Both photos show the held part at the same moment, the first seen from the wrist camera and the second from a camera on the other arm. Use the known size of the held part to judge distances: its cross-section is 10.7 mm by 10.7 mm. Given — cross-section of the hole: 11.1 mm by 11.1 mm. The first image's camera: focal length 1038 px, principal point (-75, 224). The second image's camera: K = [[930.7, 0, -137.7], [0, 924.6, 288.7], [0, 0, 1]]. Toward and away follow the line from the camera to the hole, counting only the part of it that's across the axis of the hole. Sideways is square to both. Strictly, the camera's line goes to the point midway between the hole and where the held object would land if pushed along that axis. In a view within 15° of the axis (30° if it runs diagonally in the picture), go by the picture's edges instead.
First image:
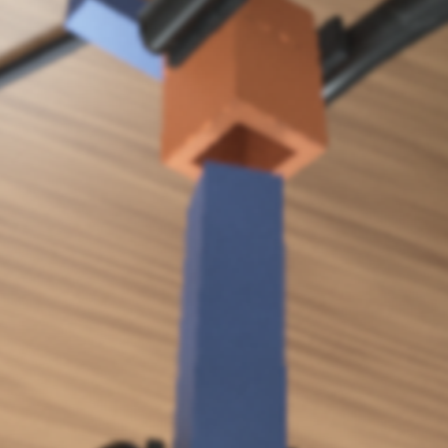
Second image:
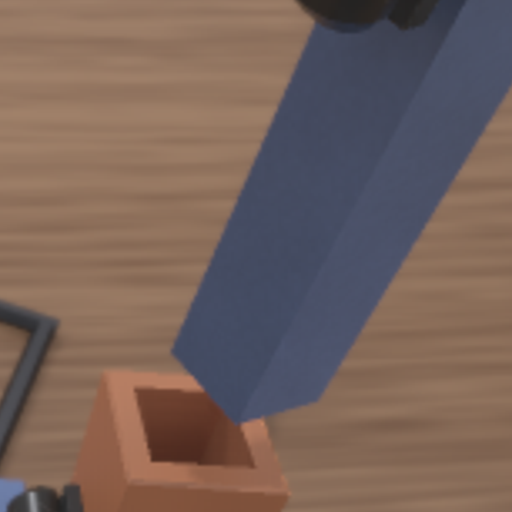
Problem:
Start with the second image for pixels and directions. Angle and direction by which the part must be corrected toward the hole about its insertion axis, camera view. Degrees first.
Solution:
25.1° clockwise
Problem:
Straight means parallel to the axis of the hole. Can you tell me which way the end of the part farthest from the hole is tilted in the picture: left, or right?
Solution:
Right
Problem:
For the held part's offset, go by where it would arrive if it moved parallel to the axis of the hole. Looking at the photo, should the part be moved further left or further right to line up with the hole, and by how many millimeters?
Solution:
Further left, 2.7 mm
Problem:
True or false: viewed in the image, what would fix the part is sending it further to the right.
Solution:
False
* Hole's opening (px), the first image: (242, 157)
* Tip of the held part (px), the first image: (233, 191)
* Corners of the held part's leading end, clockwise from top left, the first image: (205, 159), (283, 173), (260, 222), (187, 208)
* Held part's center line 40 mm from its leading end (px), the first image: (227, 442)
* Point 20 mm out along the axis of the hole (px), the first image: (247, 266)
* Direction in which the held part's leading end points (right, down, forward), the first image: [0.20, -0.76, 0.62]
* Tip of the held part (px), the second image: (241, 378)
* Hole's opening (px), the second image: (192, 425)
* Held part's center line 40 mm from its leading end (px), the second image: (431, 14)
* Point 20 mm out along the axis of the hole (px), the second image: (247, 287)
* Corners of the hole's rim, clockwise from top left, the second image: (133, 386), (229, 392), (256, 468), (151, 461)
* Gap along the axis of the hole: 8.6 mm
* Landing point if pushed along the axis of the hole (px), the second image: (218, 432)
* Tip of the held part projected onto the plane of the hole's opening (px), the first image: (232, 146)
